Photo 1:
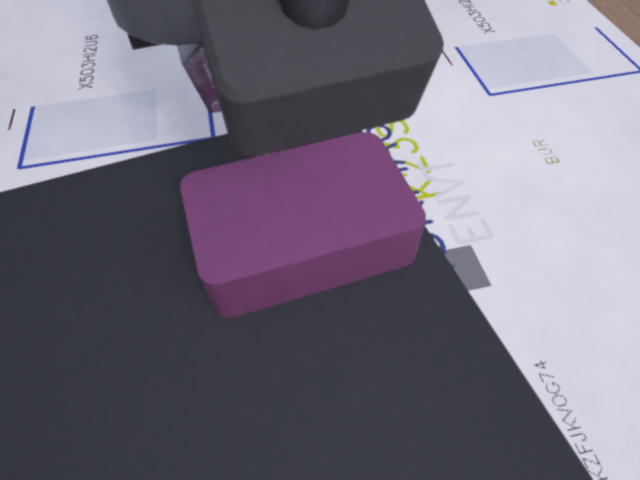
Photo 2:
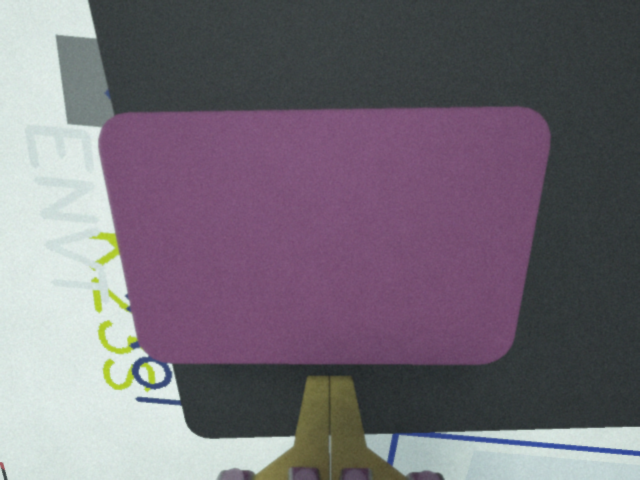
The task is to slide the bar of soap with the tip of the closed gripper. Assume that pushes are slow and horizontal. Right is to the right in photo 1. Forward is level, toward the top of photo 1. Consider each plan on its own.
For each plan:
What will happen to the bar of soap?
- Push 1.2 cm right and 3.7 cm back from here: It slides along with almost no turn.
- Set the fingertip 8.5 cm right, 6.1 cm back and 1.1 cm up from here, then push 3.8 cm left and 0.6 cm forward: It slides along with almost no turn.
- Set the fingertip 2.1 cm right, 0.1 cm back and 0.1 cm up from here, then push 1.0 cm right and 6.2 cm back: It slides, and turns clockwise by about 20° (seen from above).
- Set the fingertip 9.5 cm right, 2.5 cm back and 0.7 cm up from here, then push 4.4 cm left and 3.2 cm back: It slides, and turns clockwise by about 10° (seen from above).
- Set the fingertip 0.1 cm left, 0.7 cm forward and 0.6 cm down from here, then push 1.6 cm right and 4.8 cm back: It slides along with almost no turn.
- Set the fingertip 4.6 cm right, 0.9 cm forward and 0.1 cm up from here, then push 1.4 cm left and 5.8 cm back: It slides, and turns clockwise by about 25° (seen from above).
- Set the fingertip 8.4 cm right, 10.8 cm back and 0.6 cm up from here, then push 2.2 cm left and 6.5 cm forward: It slides, and turns counterclockwise by about 25° (seen from above).
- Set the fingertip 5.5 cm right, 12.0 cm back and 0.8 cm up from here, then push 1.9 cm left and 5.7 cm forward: It slides, and turns counterclockwise by about 10° (seen from above).
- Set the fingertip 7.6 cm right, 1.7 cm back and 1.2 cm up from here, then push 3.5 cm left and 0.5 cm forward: It slides, and turns counterclockwise by about 15° (seen from above).
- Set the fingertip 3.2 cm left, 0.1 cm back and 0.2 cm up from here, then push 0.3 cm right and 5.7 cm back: It slides, and turns counterclockwise by about 25° (seen from above).
